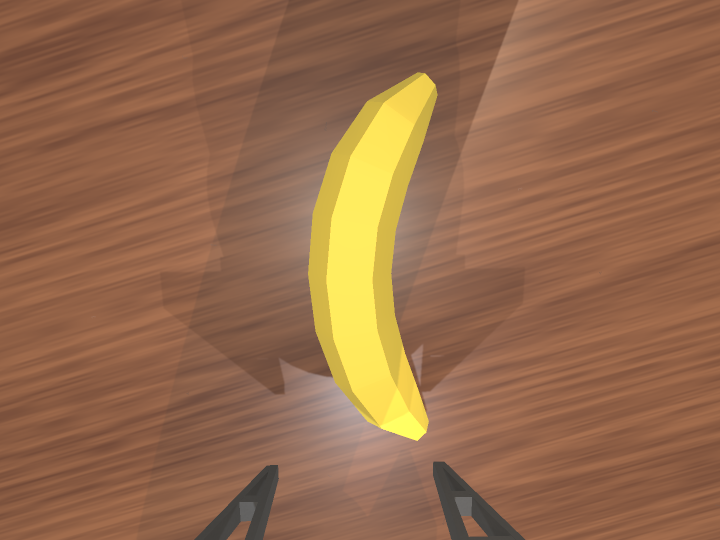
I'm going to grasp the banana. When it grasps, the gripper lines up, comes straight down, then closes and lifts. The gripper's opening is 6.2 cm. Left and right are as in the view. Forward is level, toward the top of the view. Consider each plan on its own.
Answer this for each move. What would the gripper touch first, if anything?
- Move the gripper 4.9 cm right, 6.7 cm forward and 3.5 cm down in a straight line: The banana
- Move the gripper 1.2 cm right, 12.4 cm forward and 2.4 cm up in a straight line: Nothing
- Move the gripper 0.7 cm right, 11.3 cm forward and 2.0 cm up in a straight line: Nothing
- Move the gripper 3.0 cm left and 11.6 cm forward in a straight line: Nothing
